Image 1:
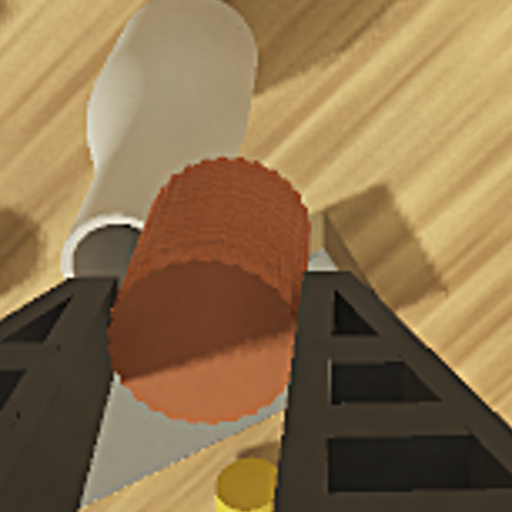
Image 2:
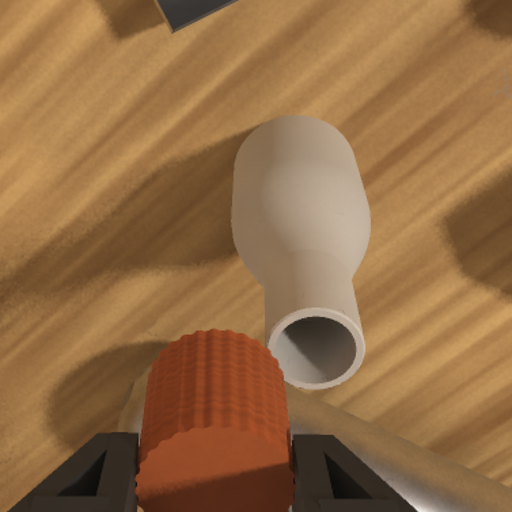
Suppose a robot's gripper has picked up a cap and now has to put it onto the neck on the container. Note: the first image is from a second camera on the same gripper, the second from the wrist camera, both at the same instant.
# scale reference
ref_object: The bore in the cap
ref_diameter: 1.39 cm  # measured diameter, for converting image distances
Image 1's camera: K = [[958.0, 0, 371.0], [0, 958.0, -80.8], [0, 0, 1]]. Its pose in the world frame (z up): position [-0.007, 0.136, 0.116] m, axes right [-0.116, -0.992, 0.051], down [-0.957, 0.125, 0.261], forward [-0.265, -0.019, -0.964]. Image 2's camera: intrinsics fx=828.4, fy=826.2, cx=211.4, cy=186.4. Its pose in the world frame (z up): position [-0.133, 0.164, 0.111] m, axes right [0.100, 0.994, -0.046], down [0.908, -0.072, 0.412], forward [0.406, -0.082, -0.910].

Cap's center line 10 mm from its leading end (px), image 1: (216, 287)
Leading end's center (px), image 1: (229, 229)
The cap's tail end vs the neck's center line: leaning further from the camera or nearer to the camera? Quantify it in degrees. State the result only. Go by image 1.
1 deg further
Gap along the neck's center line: 1.5 mm
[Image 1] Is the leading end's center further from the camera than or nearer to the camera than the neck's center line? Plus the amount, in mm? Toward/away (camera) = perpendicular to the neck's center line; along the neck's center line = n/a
8.3 mm nearer
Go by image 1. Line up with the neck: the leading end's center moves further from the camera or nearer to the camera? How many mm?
8.3 mm further
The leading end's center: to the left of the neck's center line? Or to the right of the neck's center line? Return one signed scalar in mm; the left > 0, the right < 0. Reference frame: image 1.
-10.9
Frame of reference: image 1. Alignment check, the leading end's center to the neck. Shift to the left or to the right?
Left
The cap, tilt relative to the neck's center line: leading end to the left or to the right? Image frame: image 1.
Right
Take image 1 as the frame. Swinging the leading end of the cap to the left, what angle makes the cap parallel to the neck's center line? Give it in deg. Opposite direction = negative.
2
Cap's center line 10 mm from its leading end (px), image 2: (215, 438)
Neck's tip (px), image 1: (118, 265)
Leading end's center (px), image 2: (216, 386)
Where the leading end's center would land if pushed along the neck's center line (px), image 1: (231, 221)
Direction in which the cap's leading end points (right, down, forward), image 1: [-0.01, -0.26, 0.96]
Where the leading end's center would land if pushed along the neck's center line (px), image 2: (216, 378)
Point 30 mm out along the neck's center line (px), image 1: (44, 487)
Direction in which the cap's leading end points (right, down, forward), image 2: [0.01, -0.41, 0.91]
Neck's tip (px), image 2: (315, 350)
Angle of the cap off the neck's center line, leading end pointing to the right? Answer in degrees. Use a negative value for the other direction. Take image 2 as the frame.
-2
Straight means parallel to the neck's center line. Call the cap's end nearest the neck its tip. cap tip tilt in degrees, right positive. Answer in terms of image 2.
-2
